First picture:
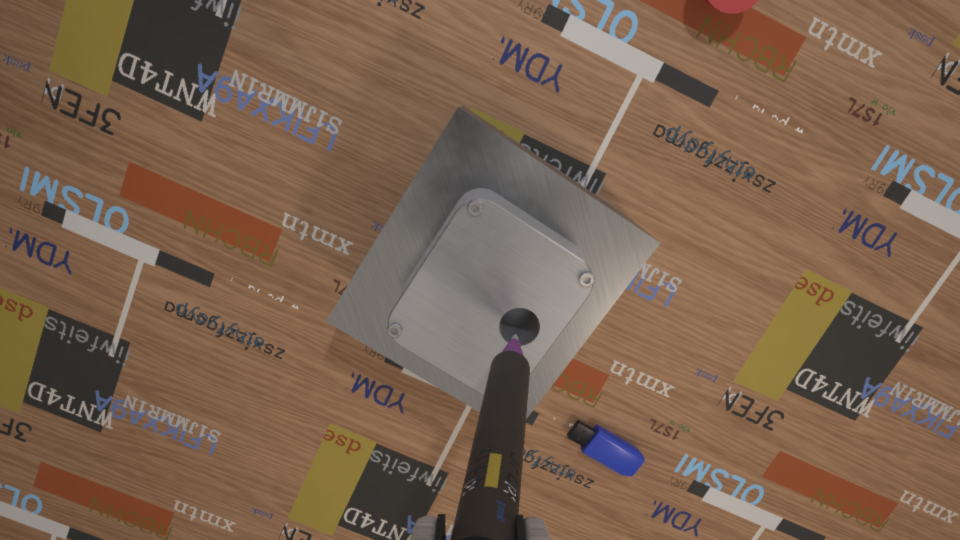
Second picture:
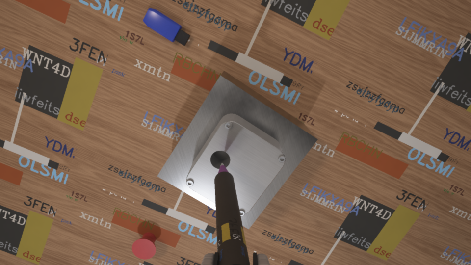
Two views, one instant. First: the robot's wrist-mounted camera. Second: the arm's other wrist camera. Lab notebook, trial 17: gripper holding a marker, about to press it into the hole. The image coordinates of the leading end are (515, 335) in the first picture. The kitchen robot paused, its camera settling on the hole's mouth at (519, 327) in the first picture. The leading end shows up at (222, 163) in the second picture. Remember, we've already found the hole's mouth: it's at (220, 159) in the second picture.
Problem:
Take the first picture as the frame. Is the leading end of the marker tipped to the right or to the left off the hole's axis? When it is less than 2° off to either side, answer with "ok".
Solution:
right
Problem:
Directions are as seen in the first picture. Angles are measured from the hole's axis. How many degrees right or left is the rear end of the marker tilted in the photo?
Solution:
6° left.
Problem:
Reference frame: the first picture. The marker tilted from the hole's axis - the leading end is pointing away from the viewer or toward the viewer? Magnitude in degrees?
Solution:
1° away
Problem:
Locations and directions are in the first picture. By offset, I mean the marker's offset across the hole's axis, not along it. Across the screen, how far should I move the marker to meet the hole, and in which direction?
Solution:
2 mm to the right
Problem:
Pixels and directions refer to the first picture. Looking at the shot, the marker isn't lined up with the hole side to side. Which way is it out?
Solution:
Left
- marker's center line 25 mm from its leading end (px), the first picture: (511, 362)
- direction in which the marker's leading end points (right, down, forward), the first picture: [0.12, -0.27, 0.96]
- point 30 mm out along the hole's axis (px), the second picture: (217, 174)
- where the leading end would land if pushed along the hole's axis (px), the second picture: (222, 159)
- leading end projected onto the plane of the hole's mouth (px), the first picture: (514, 327)
